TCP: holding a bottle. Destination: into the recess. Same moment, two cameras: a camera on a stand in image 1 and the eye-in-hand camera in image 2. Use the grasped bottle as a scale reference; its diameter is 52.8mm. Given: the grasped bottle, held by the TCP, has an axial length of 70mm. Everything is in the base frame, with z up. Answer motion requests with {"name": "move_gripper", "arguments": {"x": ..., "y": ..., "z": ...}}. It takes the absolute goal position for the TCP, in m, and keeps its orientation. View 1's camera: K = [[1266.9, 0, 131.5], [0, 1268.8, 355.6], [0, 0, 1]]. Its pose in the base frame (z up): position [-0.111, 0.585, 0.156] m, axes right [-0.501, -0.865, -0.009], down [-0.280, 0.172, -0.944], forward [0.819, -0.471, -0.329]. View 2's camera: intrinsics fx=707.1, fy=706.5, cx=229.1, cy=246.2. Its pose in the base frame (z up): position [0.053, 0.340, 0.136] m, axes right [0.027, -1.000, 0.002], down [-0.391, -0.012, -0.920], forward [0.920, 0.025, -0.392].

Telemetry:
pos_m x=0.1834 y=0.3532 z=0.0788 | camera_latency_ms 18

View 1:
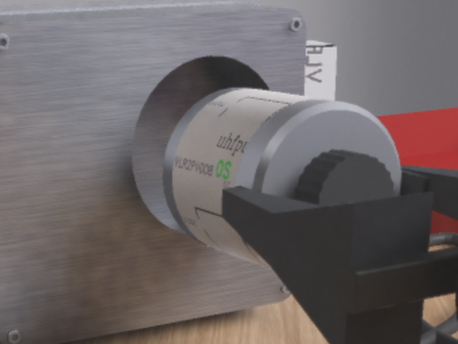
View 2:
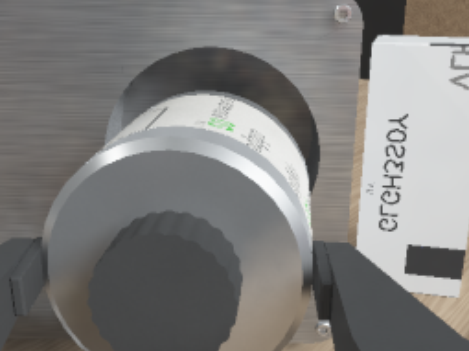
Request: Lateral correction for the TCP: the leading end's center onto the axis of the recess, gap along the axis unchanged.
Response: {"name": "move_gripper", "arguments": {"x": 0.1834, "y": 0.3531, "z": 0.0840}}

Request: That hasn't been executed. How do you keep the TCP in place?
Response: {"name": "move_gripper", "arguments": {"x": 0.1834, "y": 0.3532, "z": 0.0788}}
